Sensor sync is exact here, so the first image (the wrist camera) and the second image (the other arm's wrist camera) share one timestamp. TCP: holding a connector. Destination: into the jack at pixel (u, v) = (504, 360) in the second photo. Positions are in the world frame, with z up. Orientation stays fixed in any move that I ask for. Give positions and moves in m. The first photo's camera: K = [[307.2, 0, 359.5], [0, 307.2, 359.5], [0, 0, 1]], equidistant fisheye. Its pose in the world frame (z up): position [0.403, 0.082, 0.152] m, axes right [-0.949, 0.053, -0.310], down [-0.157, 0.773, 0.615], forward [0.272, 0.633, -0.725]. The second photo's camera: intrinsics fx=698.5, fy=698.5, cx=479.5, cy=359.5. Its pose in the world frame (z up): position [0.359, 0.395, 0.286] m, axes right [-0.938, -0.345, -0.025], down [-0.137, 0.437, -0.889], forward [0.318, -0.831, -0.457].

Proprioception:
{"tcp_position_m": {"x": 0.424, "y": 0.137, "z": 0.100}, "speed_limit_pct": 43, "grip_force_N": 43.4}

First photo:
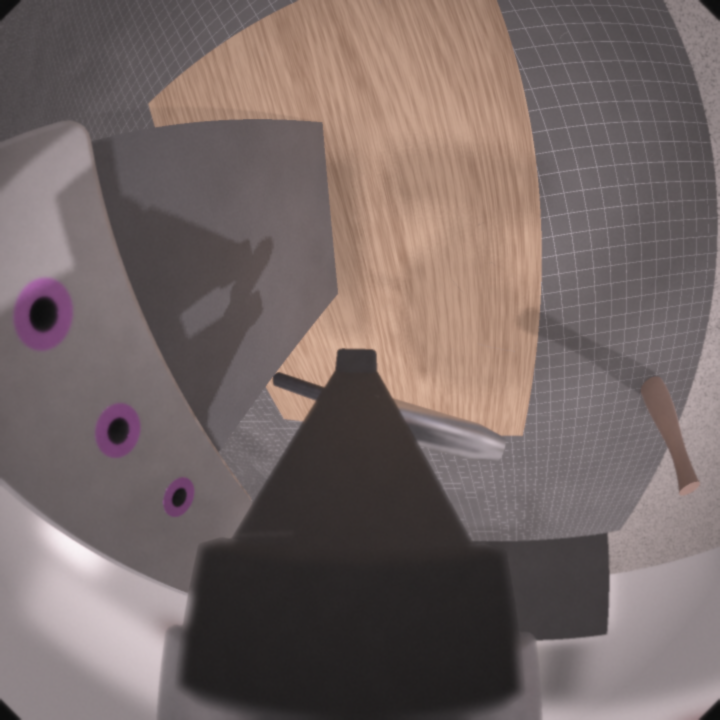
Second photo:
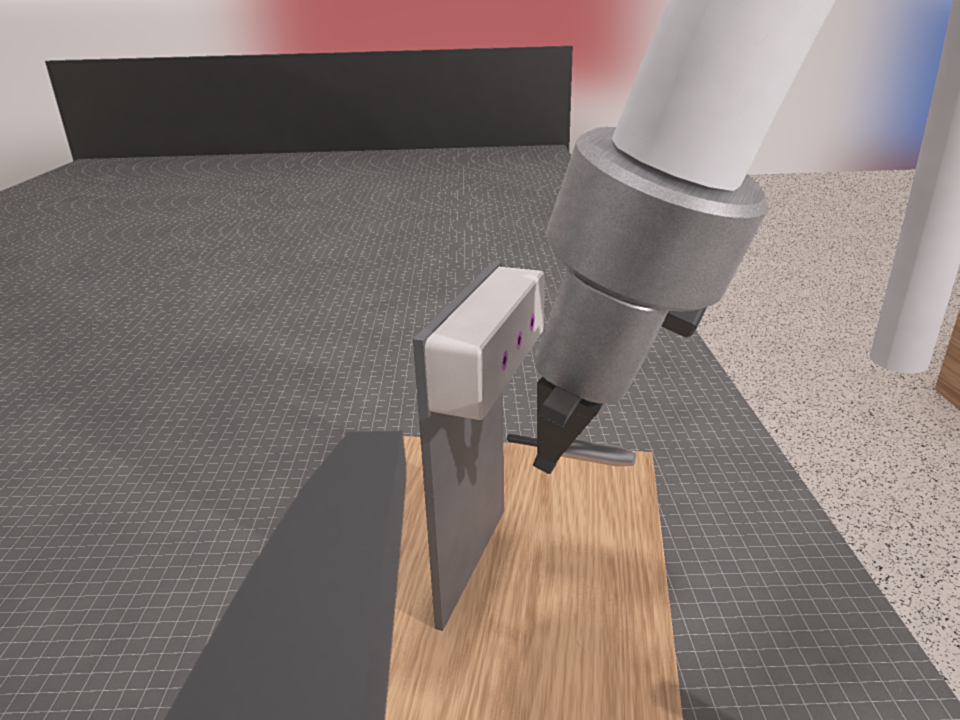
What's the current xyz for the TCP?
{"x": 0.424, "y": 0.137, "z": 0.100}
